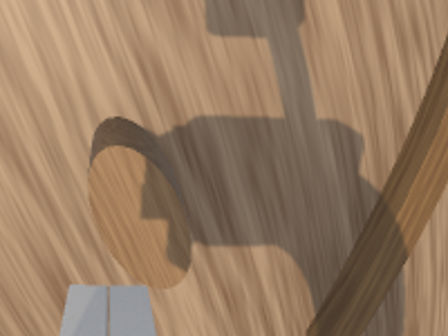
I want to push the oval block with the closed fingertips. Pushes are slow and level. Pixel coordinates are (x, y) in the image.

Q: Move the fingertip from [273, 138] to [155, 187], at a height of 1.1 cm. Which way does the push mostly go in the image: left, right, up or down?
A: left

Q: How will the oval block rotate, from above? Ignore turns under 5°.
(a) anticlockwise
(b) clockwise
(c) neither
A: c
